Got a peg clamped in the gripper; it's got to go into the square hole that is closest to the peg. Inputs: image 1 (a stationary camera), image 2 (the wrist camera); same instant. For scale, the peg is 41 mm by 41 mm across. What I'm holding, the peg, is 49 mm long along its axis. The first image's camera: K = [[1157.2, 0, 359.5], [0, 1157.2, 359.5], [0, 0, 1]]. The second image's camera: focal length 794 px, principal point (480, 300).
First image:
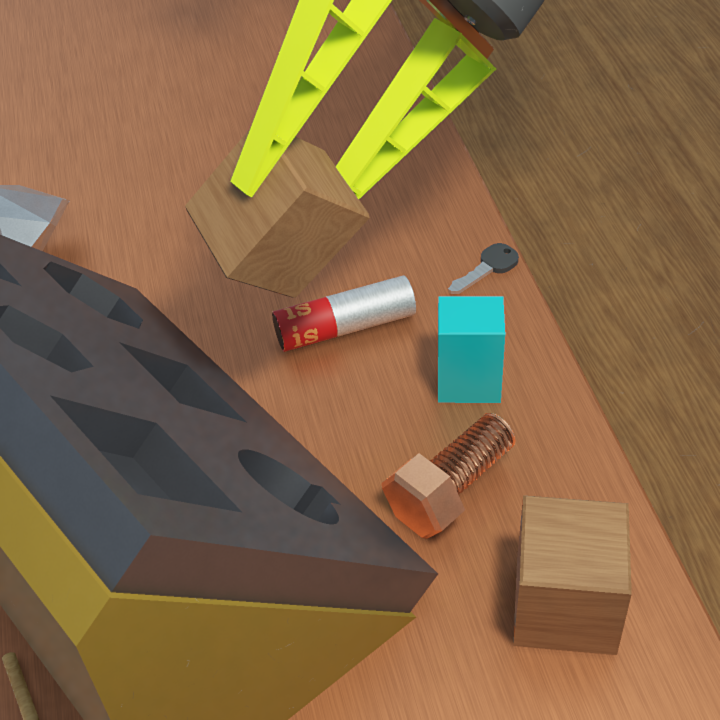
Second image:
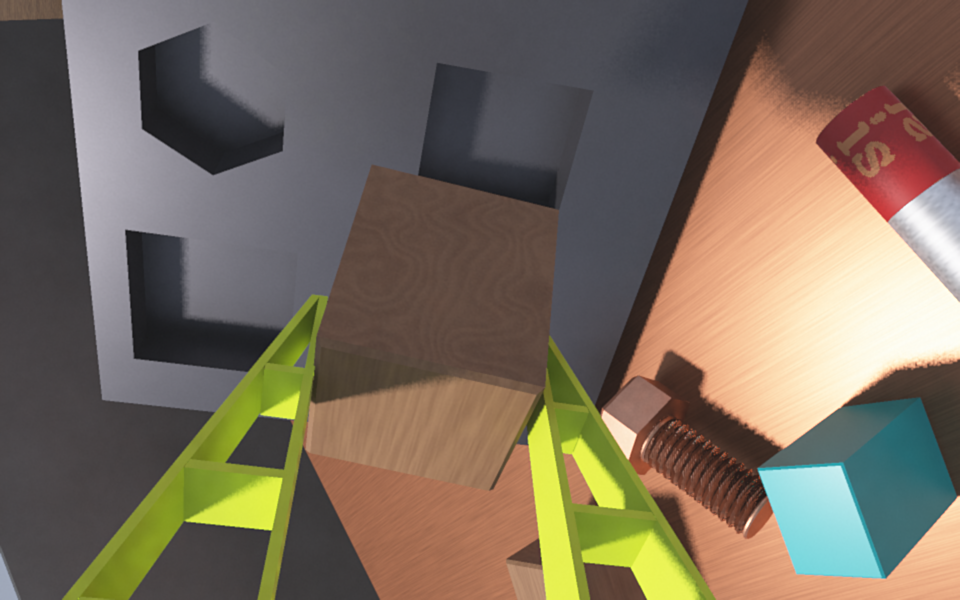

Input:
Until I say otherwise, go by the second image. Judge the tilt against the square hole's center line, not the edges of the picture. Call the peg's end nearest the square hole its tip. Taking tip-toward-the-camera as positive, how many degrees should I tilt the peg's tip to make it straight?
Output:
-13 degrees

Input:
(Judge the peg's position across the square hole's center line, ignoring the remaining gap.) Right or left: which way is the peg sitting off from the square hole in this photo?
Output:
left

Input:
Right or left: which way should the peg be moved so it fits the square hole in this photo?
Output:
right

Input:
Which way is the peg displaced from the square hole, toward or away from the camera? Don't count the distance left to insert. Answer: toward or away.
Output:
toward

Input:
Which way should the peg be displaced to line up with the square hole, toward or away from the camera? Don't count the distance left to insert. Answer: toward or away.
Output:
away

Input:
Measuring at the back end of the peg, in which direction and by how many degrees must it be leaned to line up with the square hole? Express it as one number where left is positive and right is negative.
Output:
-10°

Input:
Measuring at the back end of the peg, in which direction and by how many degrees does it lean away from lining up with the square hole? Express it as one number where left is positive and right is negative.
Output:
+10°

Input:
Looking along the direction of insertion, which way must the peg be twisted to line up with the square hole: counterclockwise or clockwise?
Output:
counterclockwise

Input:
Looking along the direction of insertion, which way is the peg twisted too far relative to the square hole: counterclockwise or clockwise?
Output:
clockwise

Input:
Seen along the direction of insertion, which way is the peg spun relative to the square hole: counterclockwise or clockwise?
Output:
It's spun clockwise.
